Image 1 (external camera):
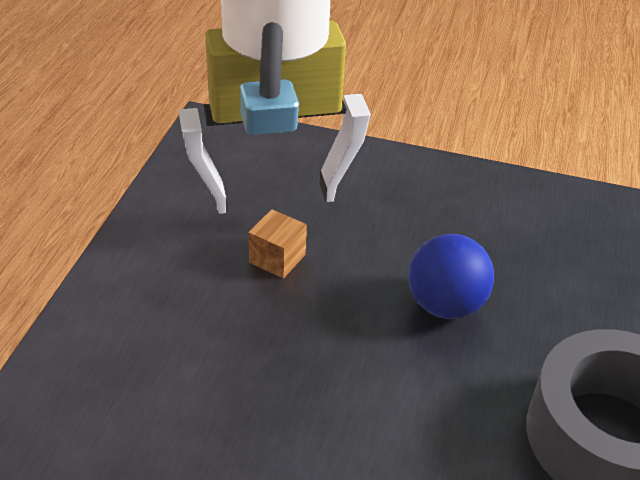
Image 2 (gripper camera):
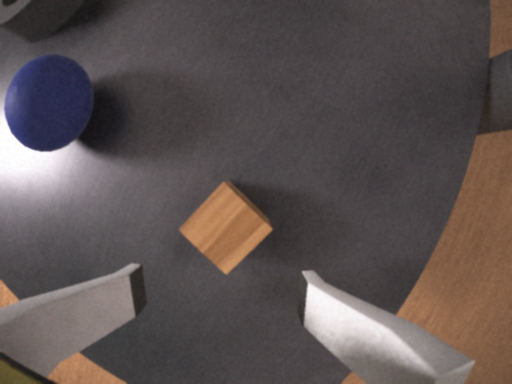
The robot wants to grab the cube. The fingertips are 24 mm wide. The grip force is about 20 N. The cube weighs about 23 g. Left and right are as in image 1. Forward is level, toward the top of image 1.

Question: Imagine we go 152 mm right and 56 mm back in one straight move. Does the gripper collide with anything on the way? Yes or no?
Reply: Yes
